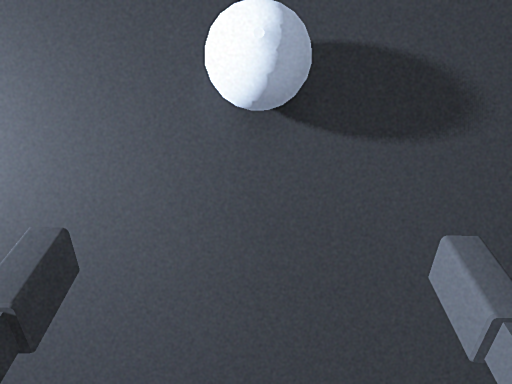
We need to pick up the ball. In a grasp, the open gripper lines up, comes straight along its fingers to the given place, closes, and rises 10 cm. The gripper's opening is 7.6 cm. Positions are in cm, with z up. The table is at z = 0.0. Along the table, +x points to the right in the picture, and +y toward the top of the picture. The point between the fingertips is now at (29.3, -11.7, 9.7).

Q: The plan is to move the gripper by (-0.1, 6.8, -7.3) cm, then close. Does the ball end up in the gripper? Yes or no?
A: Yes

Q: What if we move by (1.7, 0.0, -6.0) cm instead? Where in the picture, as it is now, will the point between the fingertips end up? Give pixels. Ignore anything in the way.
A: (302, 237)

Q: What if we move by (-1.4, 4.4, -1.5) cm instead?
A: (200, 73)

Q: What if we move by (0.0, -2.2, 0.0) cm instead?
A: (254, 357)

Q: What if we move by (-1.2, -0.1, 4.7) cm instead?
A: (128, 316)

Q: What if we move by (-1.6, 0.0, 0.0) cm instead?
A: (180, 253)

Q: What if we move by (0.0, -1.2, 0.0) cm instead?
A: (254, 312)

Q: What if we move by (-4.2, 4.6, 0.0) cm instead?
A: (63, 40)
